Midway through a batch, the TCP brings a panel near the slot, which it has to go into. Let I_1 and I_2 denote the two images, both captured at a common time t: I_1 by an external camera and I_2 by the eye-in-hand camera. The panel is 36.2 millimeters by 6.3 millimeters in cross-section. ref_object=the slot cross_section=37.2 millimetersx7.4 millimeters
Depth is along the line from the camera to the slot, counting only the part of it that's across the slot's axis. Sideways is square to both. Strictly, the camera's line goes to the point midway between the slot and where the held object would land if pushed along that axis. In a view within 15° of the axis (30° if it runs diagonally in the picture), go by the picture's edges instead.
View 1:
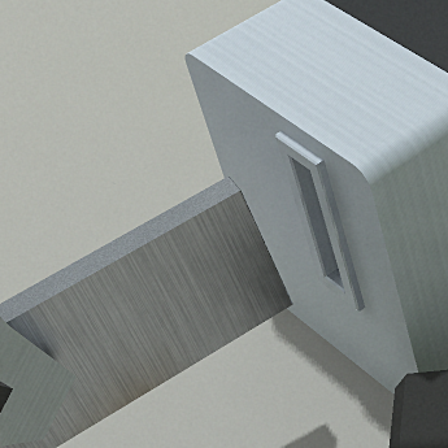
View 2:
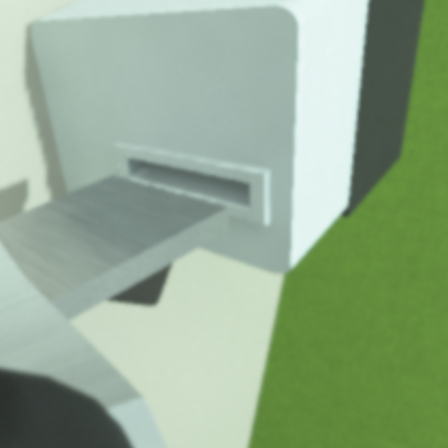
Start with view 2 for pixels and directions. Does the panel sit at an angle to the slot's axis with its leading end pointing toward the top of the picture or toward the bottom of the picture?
down
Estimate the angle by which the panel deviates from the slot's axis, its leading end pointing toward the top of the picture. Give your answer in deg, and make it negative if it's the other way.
-10
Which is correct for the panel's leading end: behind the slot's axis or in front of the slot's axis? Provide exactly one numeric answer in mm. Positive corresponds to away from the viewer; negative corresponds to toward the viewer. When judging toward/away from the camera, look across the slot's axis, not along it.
-3.9
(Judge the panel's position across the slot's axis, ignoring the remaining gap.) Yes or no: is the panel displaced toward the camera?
Yes
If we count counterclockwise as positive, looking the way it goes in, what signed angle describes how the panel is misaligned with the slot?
2°
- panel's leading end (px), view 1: (262, 241)
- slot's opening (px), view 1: (317, 226)
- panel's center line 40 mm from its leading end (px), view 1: (93, 340)
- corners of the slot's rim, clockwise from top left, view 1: (289, 157), (309, 171), (344, 291), (325, 276)
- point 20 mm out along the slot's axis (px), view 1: (243, 275)
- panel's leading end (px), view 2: (164, 199)
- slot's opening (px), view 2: (181, 180)
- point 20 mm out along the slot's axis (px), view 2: (137, 217)
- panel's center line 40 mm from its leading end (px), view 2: (45, 256)
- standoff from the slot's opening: 12.7 mm
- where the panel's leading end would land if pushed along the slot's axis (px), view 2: (192, 176)
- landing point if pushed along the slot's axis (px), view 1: (308, 211)
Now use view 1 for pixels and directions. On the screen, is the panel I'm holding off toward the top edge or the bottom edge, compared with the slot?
top
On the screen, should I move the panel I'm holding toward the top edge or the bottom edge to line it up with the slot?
bottom
